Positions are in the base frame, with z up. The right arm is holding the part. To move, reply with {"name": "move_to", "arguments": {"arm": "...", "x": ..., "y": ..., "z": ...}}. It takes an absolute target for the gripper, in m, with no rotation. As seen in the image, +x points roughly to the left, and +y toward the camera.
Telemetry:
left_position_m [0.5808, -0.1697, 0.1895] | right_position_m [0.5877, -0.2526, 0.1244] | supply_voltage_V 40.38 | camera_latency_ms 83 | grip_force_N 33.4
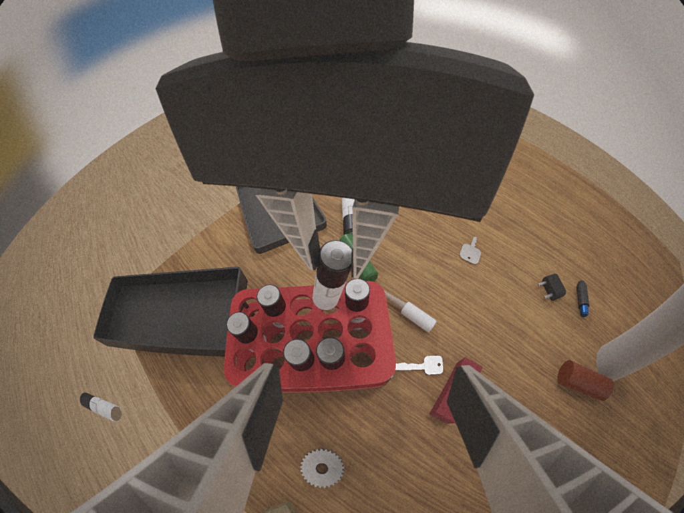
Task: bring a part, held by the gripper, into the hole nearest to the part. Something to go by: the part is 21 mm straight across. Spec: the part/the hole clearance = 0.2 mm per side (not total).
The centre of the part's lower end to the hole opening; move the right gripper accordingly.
{"name": "move_to", "arguments": {"arm": "right", "x": 0.5862, "y": -0.2577, "z": 0.1042}}
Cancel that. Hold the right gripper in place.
{"name": "move_to", "arguments": {"arm": "right", "x": 0.5877, "y": -0.2526, "z": 0.1244}}
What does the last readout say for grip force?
33.4 N
